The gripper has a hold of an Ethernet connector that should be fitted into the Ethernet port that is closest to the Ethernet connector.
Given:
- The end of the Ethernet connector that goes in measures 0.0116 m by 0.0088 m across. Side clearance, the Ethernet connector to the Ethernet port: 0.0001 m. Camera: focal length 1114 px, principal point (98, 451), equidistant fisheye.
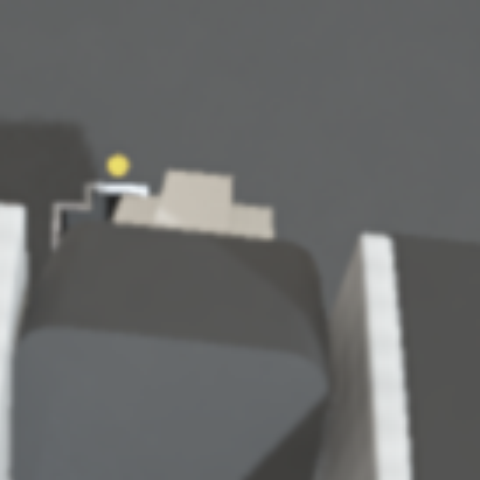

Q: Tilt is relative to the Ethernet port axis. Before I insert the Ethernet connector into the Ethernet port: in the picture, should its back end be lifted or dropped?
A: Lifted
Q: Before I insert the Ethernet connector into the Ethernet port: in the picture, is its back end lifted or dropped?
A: Dropped
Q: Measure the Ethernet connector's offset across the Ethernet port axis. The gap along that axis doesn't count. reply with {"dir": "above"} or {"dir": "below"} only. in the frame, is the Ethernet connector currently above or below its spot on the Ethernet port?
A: {"dir": "above"}
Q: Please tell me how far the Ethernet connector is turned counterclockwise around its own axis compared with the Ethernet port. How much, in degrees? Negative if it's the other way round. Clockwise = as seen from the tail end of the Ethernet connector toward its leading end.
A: -1
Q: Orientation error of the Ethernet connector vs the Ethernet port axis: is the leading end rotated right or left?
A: Right
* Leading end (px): (193, 239)
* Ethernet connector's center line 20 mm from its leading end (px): (178, 338)
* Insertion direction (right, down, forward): [0.03, -0.44, 0.90]
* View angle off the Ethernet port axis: 15 degrees
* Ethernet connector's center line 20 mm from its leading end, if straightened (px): (209, 323)
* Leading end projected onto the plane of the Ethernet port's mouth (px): (180, 166)
